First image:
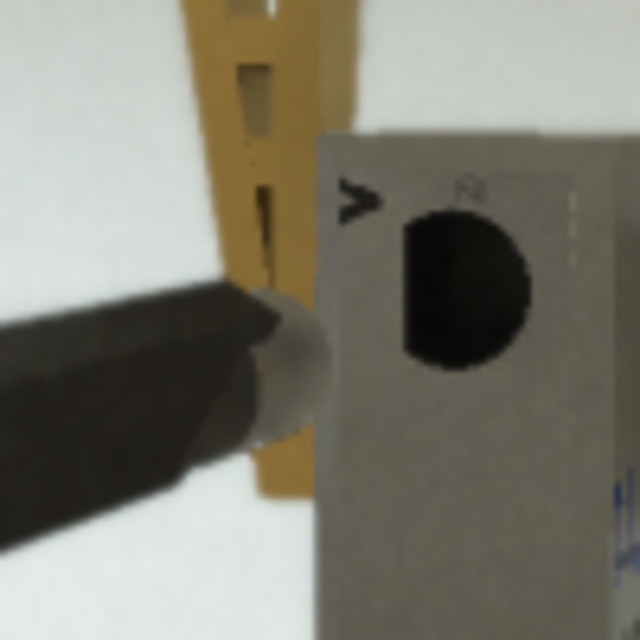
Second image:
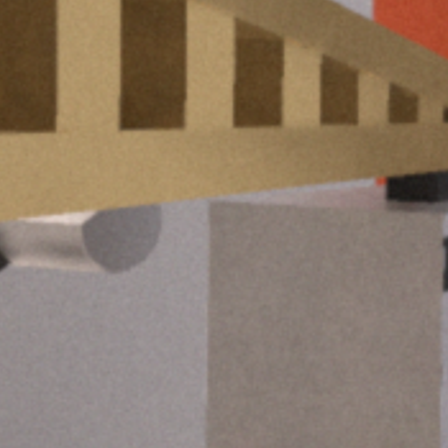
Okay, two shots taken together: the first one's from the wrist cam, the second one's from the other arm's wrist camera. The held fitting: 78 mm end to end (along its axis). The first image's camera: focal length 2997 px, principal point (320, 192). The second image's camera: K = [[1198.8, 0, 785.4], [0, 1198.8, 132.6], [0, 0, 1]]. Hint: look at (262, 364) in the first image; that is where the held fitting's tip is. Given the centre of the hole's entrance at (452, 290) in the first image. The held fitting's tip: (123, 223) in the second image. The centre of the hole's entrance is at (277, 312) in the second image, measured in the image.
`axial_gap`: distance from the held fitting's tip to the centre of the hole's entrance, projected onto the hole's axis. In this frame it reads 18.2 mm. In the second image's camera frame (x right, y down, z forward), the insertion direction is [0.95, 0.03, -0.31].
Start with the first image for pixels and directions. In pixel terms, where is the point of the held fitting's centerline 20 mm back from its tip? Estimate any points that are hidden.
(127, 404)
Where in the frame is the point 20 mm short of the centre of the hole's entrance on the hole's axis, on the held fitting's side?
(352, 315)
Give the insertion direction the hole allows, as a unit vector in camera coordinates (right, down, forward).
[0.31, -0.04, 0.95]
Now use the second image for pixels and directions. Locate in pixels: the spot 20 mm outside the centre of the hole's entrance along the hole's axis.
(75, 294)
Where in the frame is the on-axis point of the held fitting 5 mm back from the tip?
(77, 220)
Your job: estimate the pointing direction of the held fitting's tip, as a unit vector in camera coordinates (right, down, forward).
[0.95, 0.03, -0.31]
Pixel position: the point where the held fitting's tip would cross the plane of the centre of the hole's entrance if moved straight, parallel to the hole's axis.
(305, 235)
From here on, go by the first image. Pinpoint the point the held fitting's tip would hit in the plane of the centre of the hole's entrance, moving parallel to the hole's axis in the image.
(361, 336)
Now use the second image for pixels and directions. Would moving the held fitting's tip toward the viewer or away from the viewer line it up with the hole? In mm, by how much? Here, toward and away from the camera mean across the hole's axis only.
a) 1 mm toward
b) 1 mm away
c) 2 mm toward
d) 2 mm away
c
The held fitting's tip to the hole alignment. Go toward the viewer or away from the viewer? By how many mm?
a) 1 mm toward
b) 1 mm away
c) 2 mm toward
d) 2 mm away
c
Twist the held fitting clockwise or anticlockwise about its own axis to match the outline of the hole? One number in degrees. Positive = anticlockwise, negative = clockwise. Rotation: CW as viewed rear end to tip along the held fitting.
31
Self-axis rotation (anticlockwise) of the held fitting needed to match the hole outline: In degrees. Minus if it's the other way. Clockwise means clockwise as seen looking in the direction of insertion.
31
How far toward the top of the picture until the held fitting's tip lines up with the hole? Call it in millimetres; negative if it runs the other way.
-6
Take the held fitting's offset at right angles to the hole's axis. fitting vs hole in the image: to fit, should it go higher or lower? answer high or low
low
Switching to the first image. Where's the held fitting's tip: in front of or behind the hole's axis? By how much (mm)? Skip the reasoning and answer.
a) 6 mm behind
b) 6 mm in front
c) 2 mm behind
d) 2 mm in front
a
